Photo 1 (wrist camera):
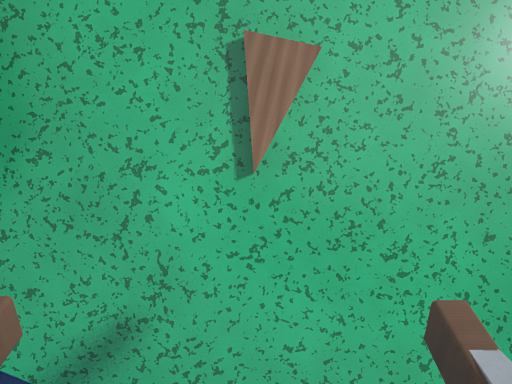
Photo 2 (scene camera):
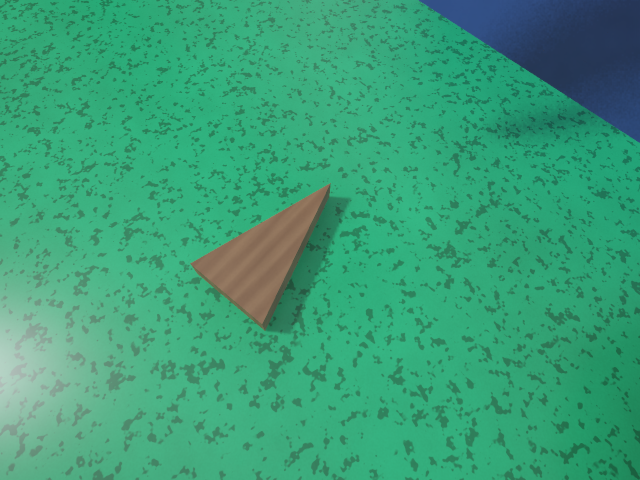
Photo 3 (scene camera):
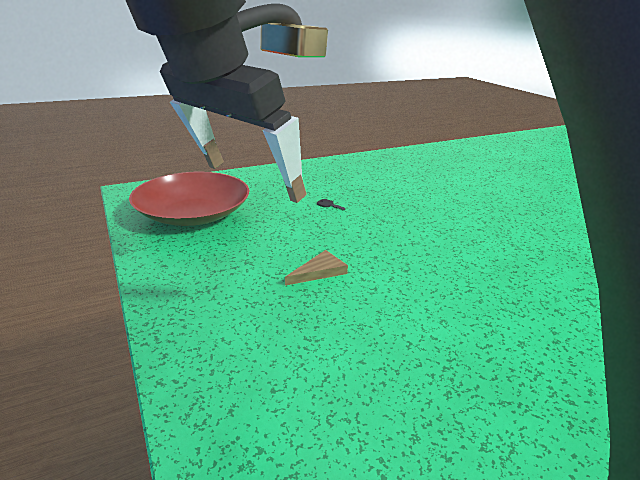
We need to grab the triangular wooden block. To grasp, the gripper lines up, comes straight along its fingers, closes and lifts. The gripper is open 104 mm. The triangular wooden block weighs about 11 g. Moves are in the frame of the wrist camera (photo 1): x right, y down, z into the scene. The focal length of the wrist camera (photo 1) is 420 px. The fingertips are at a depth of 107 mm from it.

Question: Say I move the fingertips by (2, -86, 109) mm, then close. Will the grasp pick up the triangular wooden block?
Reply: No

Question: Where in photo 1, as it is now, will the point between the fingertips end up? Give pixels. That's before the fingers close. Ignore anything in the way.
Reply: (242, 88)

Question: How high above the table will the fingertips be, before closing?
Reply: 19 mm
